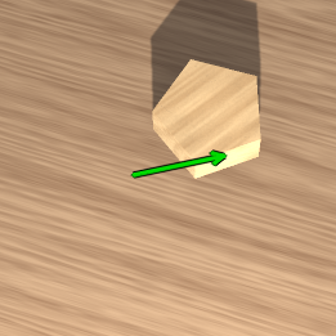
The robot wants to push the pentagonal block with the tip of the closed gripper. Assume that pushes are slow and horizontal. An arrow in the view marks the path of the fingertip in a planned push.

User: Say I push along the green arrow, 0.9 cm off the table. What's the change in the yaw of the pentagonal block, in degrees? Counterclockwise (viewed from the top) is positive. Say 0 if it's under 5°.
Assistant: 42
